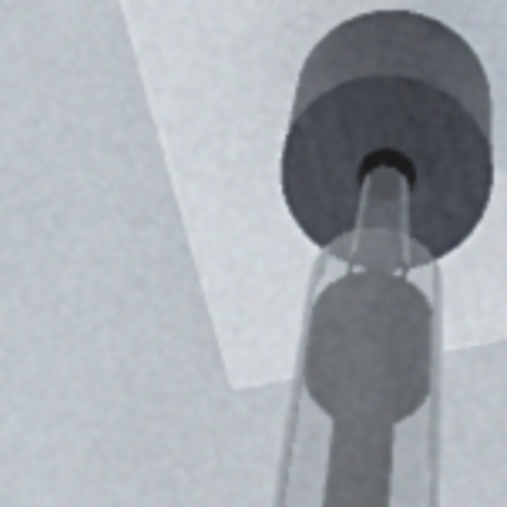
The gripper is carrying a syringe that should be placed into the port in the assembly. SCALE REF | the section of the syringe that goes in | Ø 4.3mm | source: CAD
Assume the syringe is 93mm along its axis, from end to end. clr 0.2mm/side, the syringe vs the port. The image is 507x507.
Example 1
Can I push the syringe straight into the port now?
Yes. It's lined up and straight, so guide it straight in.
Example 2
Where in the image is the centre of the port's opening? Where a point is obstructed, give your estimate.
(386, 175)
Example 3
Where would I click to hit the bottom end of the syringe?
(385, 187)
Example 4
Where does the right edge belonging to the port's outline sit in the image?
(416, 177)
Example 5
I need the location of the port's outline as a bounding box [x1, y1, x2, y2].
[357, 148, 416, 202]
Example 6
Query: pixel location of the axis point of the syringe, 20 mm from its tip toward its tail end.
(374, 302)
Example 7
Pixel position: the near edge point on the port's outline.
(389, 148)
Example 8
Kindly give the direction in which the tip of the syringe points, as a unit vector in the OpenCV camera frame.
[-0.01, -0.40, 0.91]
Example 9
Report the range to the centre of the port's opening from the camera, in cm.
15.8 cm
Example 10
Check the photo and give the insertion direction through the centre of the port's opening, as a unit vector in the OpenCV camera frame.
[-0.01, -0.40, 0.91]
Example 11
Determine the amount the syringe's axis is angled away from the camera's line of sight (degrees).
23.6
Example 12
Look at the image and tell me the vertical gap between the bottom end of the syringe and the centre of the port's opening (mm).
2.1
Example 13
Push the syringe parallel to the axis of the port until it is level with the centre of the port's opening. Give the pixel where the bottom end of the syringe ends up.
(386, 176)
